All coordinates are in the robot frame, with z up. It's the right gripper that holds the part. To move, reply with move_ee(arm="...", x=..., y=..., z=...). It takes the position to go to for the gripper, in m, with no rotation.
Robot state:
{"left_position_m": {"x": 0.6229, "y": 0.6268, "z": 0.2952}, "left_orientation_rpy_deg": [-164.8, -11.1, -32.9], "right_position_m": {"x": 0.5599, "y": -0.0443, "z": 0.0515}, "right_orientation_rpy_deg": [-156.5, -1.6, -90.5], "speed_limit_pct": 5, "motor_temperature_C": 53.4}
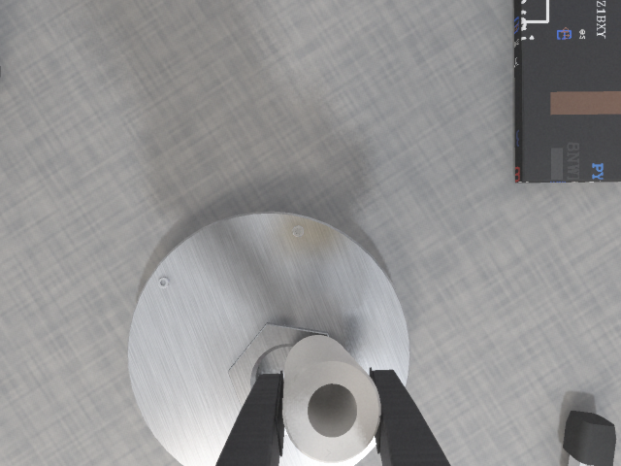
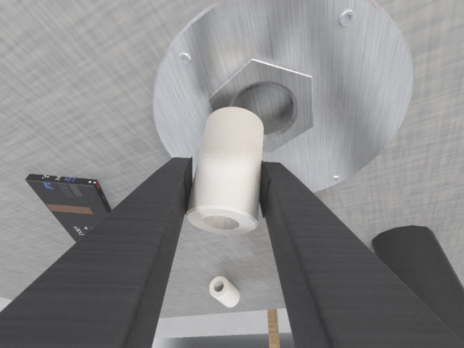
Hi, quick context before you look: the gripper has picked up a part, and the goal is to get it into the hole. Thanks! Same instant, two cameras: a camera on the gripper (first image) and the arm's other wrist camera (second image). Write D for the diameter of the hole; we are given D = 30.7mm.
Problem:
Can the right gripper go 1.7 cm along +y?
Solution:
move_ee(arm="right", x=0.5599, y=-0.0273, z=0.0515)
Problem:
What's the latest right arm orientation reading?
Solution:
[-156.5, -1.6, -90.5]
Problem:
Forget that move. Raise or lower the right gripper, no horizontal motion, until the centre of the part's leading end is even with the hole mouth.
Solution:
move_ee(arm="right", x=0.5599, y=-0.0443, z=0.0469)
